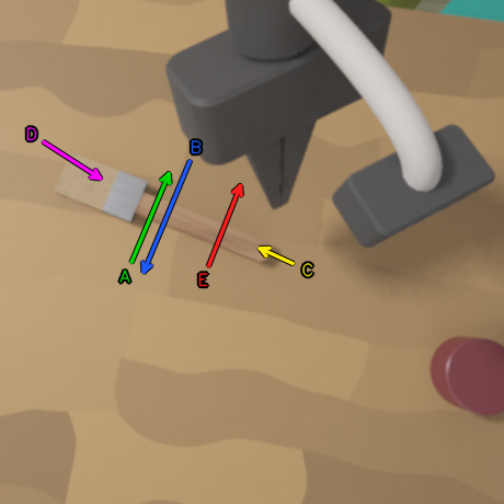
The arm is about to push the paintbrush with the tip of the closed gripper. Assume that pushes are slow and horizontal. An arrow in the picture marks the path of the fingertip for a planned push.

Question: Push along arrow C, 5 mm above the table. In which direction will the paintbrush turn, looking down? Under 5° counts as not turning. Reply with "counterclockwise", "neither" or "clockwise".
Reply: neither
